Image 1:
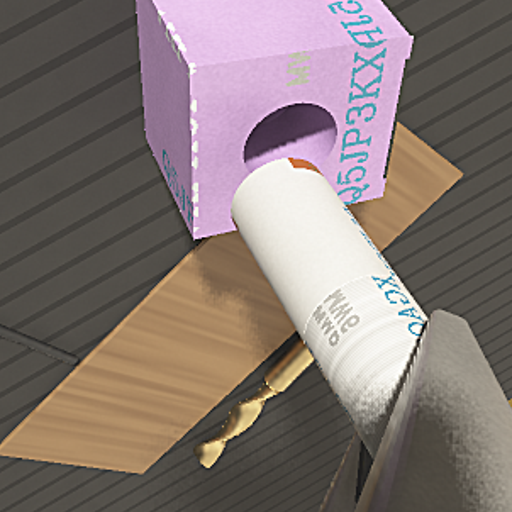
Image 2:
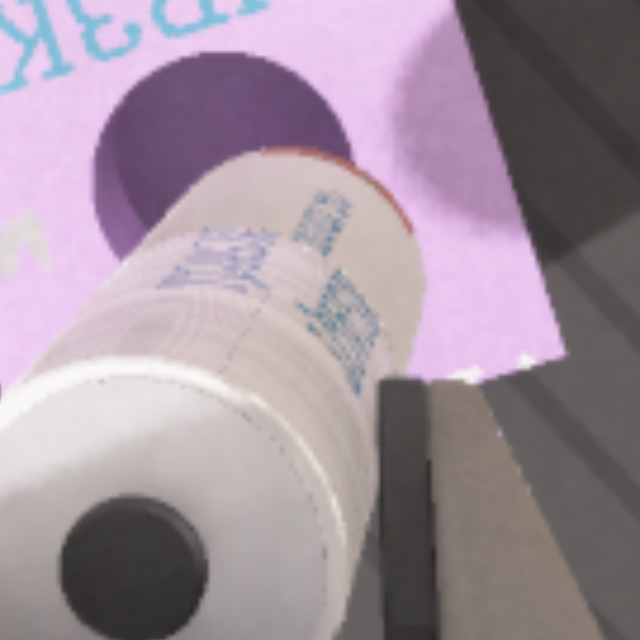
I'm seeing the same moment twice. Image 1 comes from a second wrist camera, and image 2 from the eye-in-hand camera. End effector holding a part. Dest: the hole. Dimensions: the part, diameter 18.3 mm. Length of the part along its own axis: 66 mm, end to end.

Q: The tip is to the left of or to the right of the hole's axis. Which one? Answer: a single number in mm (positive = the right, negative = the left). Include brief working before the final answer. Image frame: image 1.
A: Tip at x=278, y=198, hole at x=291, y=144
Gap along the axis ≈ 9.9 mm
Pushed straight in, it lands at x=258, y=164
Its miss has a component of 38.3 px to the left
Scale that way ≈ 5.33 px/mm
Offset = 38.3 / 5.33 = 7.2 mm
Answer: -7.2

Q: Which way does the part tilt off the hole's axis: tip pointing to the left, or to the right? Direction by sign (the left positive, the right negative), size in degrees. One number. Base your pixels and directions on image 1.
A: 3

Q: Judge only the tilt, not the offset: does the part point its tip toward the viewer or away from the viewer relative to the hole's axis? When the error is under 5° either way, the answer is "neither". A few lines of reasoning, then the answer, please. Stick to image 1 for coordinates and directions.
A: Tip at x=278, y=198
30 mm back along its center line: x=351, y=309
If it were straight, that would be at x=346, y=319
The difference has a component of 5.7 px toward the viewer
At about 3.38 px/mm, that's 5.7 / 3.38 = 1.7 mm
Its tail end leans asin(1.7 / 30) = 3° that way, so its tip points away from the viewer
Answer: neither

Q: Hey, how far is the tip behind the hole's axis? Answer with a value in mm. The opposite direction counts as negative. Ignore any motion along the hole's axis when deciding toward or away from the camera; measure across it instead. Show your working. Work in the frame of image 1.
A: Tip at x=278, y=198, hole at x=291, y=144
Gap along the axis ≈ 9.9 mm
Pushed straight in, it lands at x=258, y=164
Its miss has a component of 0.3 px away from the viewer
Scale that way ≈ 3.81 px/mm
Offset = 0.3 / 3.81 = 0.1 mm
Answer: 0.1
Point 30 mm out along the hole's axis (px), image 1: x=358, y=254
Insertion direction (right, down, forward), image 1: [-0.45, -0.71, 0.55]
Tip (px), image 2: x=290, y=280
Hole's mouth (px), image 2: x=223, y=183
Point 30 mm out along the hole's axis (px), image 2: x=196, y=257
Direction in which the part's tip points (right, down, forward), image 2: [0.16, -0.13, 0.98]
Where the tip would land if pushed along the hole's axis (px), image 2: x=294, y=254
